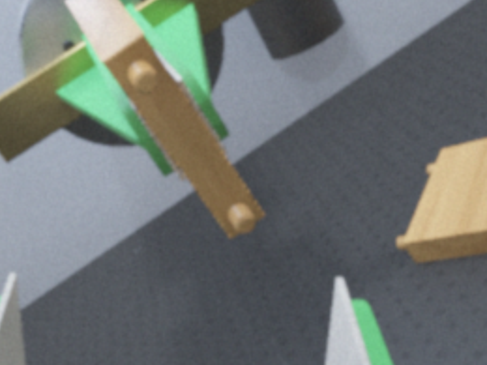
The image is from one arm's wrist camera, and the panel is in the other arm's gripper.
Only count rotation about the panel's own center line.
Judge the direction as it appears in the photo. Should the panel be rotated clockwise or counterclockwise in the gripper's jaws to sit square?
Clockwise

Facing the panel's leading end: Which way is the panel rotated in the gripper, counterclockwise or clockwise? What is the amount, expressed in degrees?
Counterclockwise, 2°
